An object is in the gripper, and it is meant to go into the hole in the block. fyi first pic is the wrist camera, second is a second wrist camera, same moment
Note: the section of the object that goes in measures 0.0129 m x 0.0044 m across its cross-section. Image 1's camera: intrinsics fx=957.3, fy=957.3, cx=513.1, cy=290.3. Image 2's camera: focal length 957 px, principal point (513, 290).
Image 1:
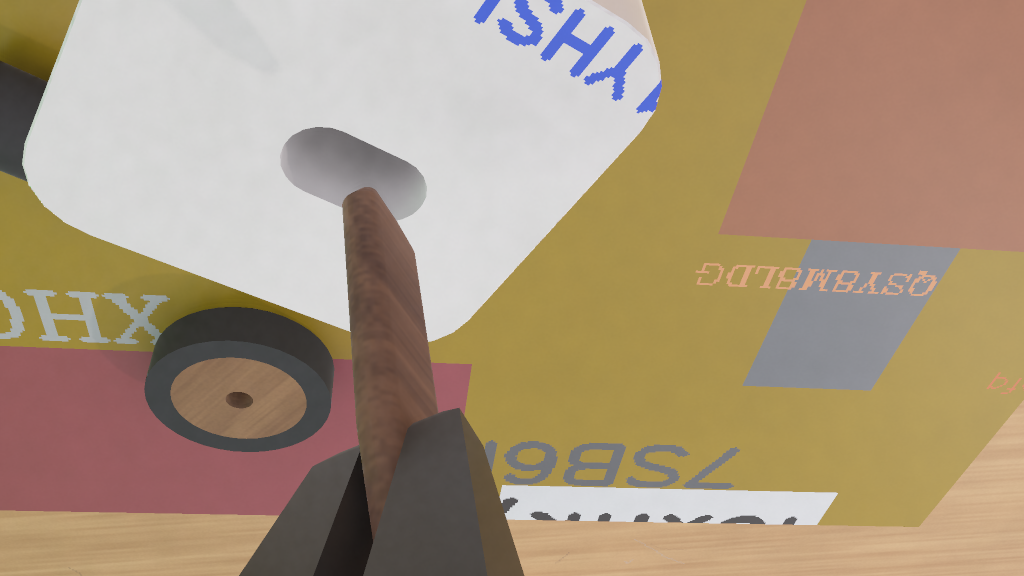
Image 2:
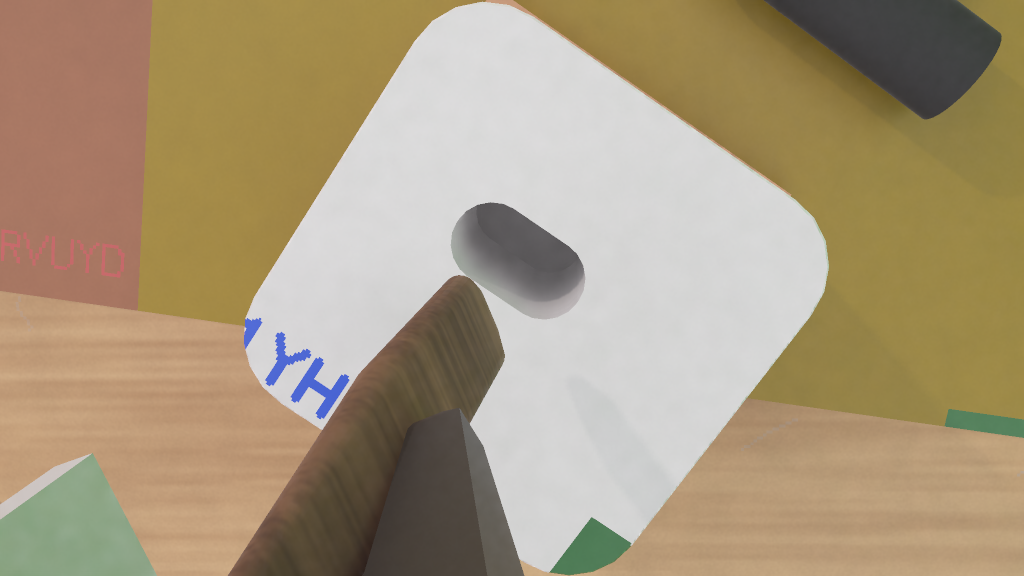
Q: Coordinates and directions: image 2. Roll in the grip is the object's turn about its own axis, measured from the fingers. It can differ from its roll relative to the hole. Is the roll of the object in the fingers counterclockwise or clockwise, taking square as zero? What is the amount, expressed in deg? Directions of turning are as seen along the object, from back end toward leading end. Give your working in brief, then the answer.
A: Across its leading end, its midline runs from (469, 286) to (492, 341)
Square in the fingers, that would run from (467, 287) to (493, 341)
So it's rolled about 3° clockwise
Final answer: 3 degrees clockwise

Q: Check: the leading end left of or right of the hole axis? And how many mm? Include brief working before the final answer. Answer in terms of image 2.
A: Leading end at (481, 314), hole at (517, 261)
Gap along the axis ≈ 12.3 mm
Pushed straight in, it lands at (489, 294)
Its miss has a component of 28.5 px left
Scale that way ≈ 7.23 px/mm
Offset = 28.5 / 7.23 = 3.9 mm
Final answer: 3.9 mm left

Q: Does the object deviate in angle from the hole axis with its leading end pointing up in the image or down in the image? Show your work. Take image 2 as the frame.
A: Leading end at (481, 314)
50 mm back along its center line: (343, 504)
If it were straight, that would be at (416, 467)
The difference has a component of 41.4 px down in the image
At about 12.37 px/mm, that's 41.4 / 12.37 = 3.3 mm
Its back end leans asin(3.3 / 50) = 4° that way, so its leading end points up in the image
Final answer: Up

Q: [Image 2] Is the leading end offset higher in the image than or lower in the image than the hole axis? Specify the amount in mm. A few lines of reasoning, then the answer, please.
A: Leading end at (481, 314), hole at (517, 261)
Gap along the axis ≈ 12.3 mm
Pushed straight in, it lands at (489, 294)
Its miss has a component of 33.0 px down in the image
Scale that way ≈ 7.11 px/mm
Offset = 33.0 / 7.11 = 4.6 mm
Final answer: 4.6 mm lower

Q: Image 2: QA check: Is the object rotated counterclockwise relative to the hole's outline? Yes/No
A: No

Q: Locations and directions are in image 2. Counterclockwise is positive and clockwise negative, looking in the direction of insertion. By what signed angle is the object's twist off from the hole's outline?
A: -34°

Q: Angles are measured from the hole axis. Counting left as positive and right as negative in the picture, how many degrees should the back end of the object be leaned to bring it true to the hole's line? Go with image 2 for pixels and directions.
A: -7°

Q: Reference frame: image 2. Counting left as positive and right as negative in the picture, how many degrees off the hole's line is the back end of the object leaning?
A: 7°
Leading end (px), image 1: (377, 211)
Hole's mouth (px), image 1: (355, 176)
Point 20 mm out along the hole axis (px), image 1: (344, 285)
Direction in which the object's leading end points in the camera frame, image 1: [-0.17, -0.66, 0.73]
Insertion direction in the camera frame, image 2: [0.06, -0.20, 0.98]
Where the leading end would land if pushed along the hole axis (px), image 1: (381, 147)

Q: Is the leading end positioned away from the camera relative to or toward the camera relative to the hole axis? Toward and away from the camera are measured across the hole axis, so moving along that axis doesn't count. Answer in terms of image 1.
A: Toward

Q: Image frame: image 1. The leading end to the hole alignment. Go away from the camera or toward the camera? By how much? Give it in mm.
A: 5.2 mm away
